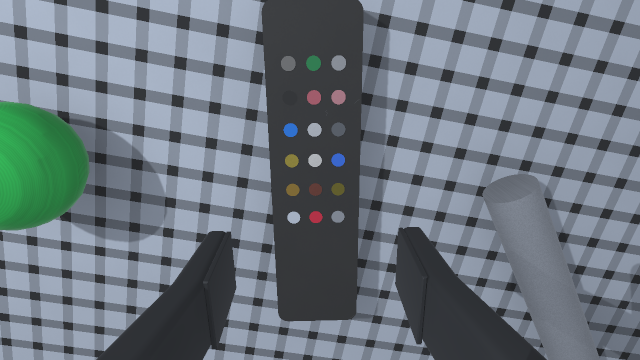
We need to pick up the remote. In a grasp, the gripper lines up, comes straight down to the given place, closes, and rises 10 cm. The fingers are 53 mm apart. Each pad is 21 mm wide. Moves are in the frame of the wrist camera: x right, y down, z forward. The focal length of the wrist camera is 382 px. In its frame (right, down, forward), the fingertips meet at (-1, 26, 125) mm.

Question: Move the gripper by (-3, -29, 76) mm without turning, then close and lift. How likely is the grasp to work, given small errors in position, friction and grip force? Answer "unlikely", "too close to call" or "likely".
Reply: too close to call

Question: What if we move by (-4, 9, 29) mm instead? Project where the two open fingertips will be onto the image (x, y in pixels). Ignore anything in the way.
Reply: (239, 266) and (371, 263)
